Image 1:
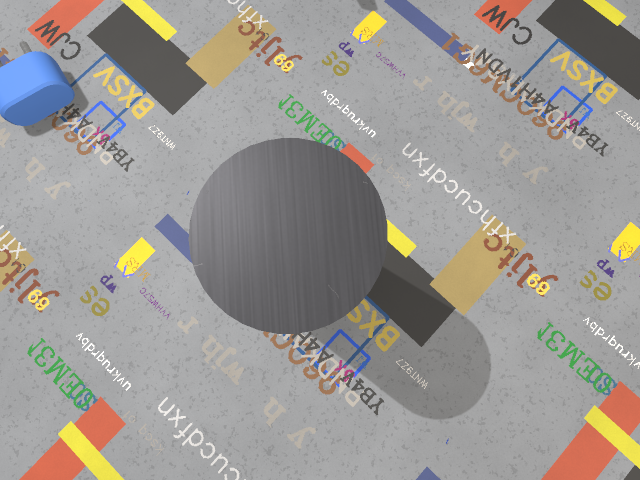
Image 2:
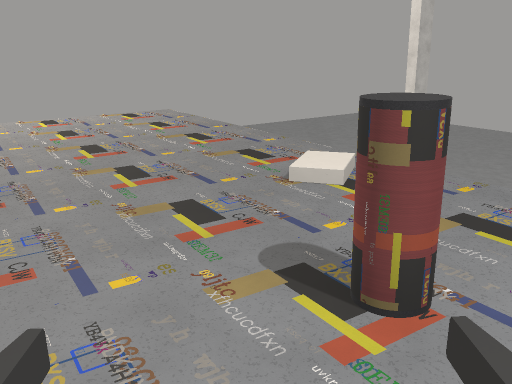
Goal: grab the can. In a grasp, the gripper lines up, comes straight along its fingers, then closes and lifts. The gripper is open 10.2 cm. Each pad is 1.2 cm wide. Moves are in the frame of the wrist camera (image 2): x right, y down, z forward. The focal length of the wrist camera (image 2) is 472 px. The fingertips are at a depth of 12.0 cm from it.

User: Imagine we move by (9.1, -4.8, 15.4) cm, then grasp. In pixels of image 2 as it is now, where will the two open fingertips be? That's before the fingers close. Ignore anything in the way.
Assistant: (322, 176) and (496, 172)

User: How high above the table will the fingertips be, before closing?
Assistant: 9.1 cm

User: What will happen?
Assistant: It slips out as the fingers close.

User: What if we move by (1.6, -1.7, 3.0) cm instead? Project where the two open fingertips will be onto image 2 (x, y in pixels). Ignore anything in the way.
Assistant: (139, 264) and (459, 255)

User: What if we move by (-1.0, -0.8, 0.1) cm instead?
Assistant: (11, 314) and (408, 302)

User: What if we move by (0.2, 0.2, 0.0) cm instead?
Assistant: (54, 356) and (454, 344)
